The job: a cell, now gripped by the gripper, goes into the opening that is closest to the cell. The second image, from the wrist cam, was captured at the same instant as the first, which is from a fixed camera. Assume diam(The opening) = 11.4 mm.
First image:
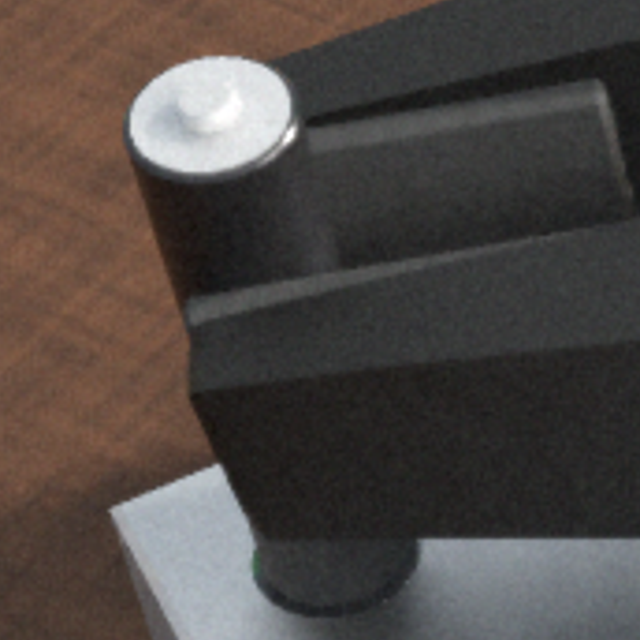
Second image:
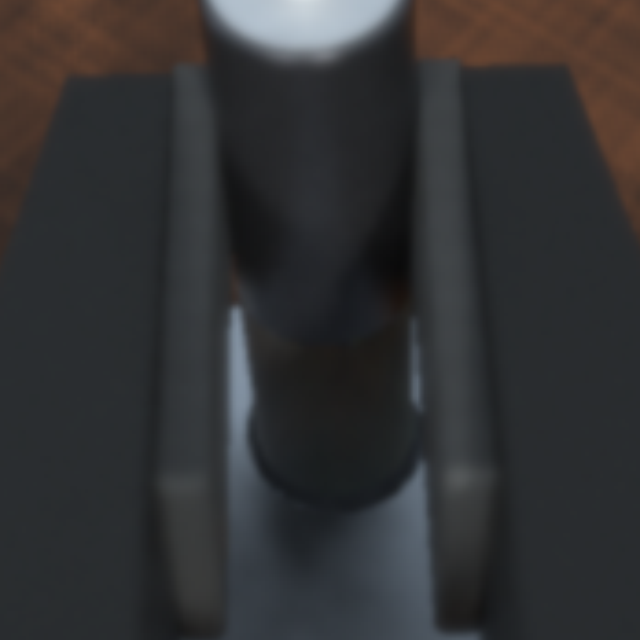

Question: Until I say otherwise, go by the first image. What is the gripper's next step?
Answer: Swing the cell's tail end 6° to the far side, pivoting on its leading end. Then push it straight in.
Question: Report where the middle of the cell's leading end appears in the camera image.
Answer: (335, 548)
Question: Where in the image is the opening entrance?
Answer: (337, 553)
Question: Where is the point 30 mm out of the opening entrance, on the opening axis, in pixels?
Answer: (257, 241)
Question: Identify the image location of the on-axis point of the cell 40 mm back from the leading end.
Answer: (223, 160)
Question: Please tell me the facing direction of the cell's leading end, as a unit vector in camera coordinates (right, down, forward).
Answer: [0.01, 0.62, 0.79]
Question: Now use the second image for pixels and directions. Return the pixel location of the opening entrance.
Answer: (335, 432)
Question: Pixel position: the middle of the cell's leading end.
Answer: (335, 428)
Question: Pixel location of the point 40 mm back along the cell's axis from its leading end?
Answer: (308, 27)
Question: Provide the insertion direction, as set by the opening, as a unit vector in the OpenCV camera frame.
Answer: [-0.07, 0.57, 0.82]
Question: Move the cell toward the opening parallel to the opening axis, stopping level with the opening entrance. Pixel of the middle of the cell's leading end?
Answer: (334, 432)
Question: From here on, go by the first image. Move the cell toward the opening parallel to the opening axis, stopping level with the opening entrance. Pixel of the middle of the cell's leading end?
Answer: (337, 554)
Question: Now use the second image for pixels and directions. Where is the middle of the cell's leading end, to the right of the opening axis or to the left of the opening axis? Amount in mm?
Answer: Left, 0.1 mm
